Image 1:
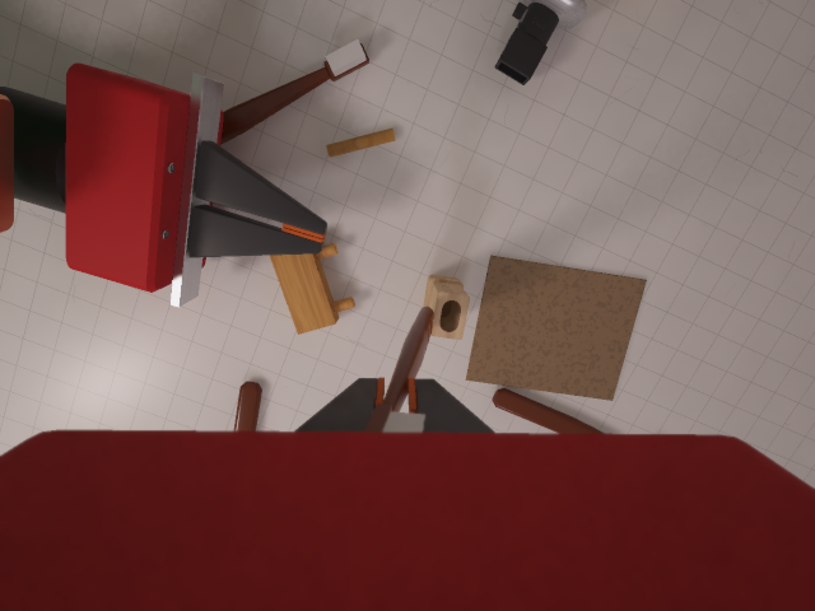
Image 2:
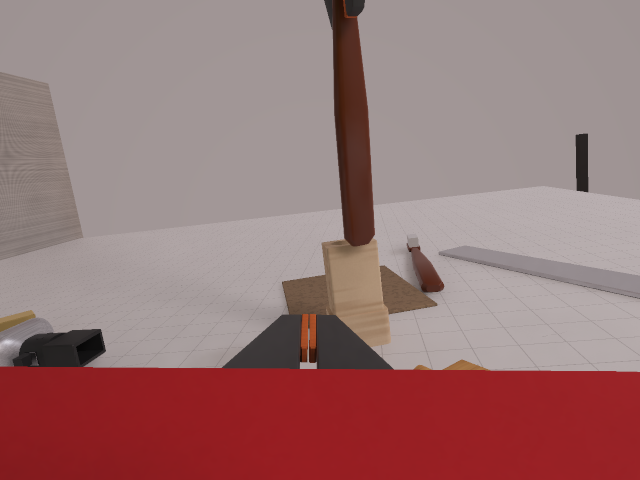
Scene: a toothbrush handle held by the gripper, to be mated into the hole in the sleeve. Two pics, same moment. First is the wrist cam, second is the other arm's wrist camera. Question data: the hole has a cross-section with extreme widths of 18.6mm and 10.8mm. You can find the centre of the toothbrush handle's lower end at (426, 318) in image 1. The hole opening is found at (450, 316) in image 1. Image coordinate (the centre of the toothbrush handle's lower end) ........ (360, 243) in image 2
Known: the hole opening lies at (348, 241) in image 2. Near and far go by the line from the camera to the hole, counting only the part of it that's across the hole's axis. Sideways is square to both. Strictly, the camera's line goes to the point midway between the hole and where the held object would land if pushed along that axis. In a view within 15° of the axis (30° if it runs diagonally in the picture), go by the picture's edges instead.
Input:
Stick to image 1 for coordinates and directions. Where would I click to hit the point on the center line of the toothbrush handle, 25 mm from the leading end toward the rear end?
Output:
(422, 329)
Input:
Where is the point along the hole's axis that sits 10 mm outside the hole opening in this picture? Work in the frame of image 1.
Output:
(452, 320)
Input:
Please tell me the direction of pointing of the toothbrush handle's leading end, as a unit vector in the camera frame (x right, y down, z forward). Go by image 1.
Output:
[0.14, -0.19, 0.97]
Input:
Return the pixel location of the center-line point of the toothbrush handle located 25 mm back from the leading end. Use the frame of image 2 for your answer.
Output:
(356, 193)
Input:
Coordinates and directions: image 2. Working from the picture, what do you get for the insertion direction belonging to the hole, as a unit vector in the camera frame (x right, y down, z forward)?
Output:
[0.12, 0.98, 0.18]
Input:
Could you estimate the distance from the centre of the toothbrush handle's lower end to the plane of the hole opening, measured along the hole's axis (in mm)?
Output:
0.6
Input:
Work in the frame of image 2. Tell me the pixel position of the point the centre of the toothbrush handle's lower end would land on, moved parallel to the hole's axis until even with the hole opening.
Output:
(360, 245)
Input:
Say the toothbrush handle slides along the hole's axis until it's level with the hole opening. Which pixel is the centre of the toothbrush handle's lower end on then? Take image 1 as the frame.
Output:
(426, 318)
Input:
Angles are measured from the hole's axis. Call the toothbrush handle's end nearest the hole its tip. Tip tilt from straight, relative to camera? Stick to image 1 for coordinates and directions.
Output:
4.5° away from the camera.
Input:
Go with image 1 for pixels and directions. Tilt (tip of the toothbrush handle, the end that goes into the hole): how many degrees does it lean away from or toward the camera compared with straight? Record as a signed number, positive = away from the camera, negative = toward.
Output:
4.5°
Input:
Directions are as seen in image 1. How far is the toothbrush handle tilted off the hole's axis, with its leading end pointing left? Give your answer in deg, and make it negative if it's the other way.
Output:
-8.0
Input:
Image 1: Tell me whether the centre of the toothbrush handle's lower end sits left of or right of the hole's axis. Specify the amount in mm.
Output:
12.7 mm left
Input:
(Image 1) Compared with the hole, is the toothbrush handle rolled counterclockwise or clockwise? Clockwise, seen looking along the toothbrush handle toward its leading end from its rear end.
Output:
counterclockwise
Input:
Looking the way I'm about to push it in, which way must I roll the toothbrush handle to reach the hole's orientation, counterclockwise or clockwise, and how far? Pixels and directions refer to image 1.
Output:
Clockwise, 7.5°.
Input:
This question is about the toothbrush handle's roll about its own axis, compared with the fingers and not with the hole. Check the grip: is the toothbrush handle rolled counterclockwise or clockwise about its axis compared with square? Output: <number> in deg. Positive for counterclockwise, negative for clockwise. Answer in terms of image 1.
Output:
-0.1
